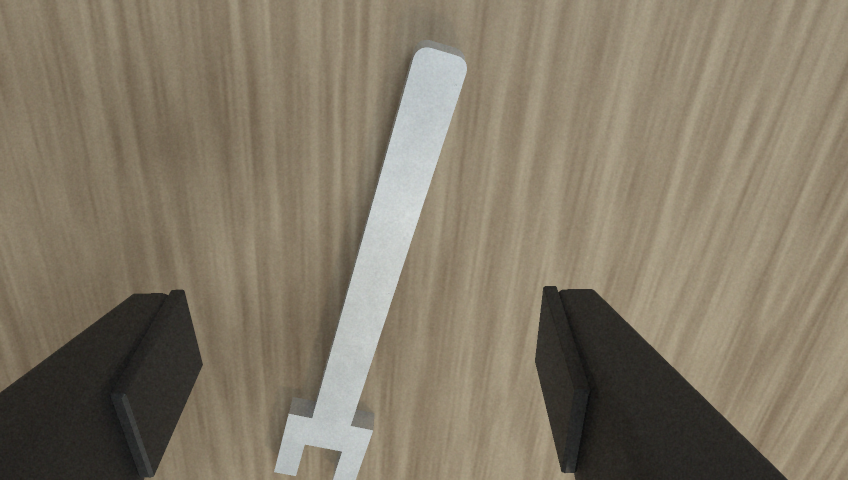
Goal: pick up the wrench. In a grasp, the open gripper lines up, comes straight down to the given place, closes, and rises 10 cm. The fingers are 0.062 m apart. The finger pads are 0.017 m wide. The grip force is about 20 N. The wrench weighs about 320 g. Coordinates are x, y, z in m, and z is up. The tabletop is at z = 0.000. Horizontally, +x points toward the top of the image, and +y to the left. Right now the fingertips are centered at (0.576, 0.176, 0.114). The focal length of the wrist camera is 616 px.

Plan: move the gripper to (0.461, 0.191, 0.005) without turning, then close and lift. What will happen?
It's held firmly, and lifts cleanly.

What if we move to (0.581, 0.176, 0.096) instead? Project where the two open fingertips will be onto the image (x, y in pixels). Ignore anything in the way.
(218, 250) and (525, 247)

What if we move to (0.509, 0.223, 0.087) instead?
(99, 456) and (325, 454)

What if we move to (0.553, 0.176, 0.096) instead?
(238, 354) and (515, 351)
